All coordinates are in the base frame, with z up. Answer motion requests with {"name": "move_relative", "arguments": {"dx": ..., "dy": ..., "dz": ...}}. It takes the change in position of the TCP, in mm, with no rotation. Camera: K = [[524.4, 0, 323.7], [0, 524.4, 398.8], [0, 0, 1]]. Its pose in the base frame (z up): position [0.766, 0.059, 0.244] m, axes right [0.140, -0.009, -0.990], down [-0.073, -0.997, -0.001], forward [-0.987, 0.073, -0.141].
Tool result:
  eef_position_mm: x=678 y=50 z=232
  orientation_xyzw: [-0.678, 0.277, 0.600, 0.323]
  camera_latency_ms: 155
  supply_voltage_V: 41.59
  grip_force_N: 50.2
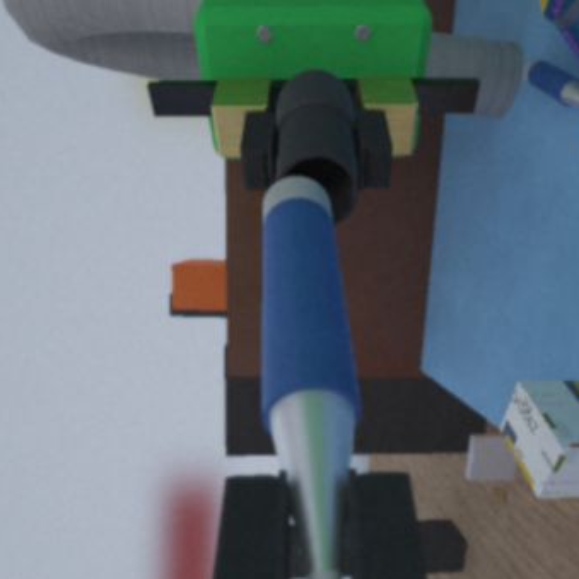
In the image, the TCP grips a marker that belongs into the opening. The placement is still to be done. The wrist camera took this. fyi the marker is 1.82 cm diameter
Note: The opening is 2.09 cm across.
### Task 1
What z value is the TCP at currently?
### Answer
232

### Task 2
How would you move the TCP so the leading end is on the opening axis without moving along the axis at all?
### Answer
{"name": "move_relative", "arguments": {"dx": -1, "dy": -1, "dz": -6}}
